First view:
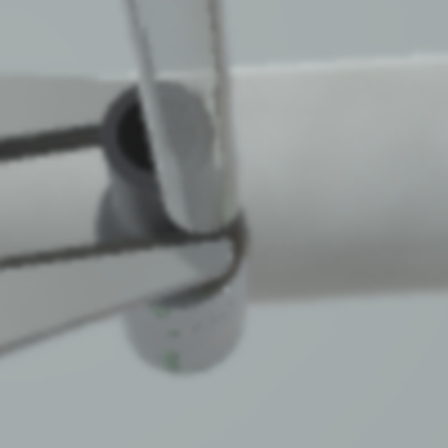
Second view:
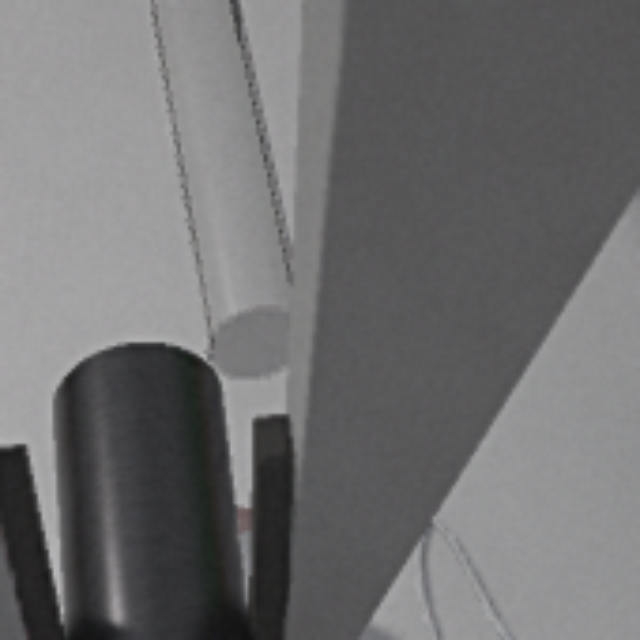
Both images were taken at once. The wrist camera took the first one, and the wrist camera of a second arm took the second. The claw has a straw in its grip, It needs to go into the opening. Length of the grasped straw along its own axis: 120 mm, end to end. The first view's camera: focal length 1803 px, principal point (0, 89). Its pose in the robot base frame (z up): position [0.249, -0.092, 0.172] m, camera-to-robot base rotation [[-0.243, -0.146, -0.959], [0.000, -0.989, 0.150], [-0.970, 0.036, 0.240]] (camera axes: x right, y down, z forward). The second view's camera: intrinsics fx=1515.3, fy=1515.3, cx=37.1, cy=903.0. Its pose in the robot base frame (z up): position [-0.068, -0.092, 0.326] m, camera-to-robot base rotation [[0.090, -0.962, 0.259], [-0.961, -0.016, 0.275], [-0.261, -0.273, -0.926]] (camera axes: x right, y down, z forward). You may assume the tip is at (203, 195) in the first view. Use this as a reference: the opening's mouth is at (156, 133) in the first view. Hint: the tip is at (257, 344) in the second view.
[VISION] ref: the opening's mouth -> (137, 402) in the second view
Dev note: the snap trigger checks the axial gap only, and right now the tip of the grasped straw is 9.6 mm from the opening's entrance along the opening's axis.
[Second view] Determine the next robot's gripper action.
Swing the straw's rear end 3° to the right, pivoting on its tip. Move the straw 11.5 mm to the left and 5.3 mm toward the viewer. Then guide it straight in.
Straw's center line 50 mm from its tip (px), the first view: (180, 47)
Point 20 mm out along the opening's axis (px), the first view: (149, 87)
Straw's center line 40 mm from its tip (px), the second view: (201, 50)
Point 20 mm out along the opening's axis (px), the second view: (123, 239)
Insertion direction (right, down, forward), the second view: [0.04, 0.91, -0.41]
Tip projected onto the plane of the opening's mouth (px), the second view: (267, 423)
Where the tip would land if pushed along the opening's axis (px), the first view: (204, 213)
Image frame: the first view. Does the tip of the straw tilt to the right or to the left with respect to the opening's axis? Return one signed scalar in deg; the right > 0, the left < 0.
1
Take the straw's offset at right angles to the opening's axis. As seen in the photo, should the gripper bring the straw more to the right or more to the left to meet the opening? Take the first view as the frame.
It should bring it more to the left.
